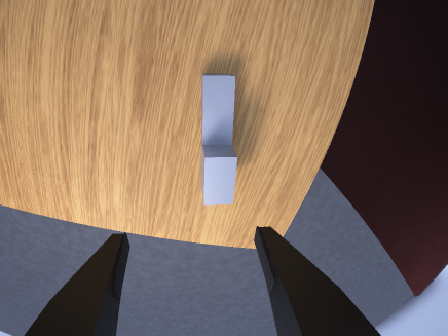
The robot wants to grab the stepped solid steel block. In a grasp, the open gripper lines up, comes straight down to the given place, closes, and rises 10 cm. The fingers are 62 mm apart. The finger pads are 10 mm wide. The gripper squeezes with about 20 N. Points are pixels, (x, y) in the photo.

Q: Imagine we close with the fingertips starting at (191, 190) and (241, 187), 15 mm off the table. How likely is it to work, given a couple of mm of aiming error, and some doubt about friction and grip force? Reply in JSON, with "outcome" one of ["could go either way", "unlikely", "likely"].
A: {"outcome": "could go either way"}
